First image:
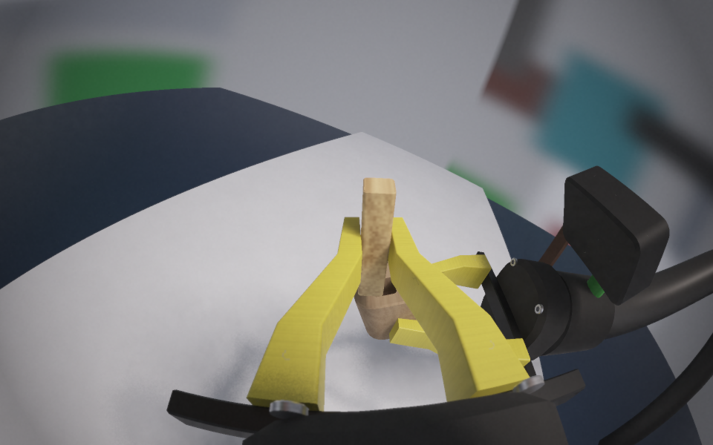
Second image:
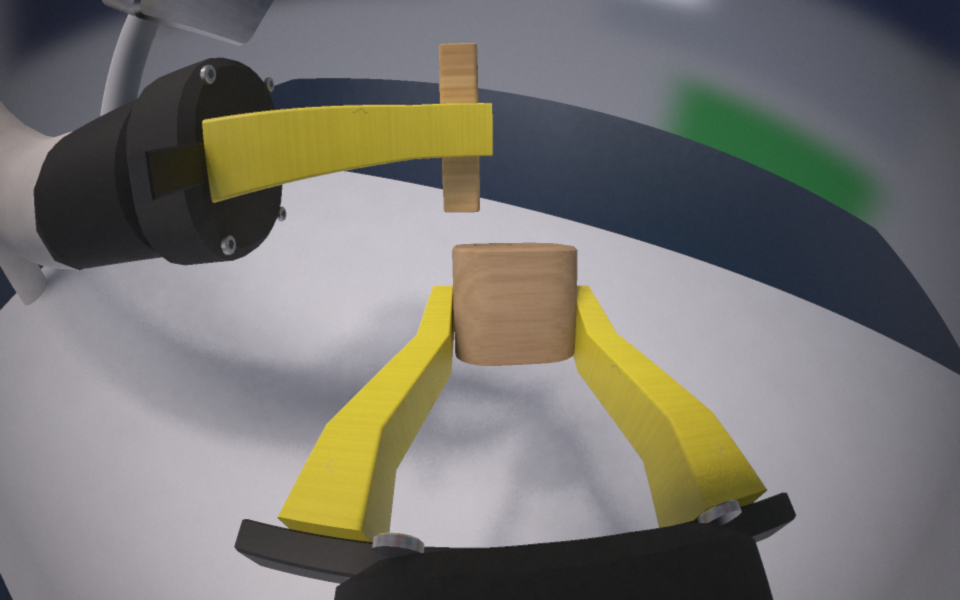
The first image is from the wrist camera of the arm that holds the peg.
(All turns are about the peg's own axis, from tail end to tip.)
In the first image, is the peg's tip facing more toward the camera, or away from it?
Away
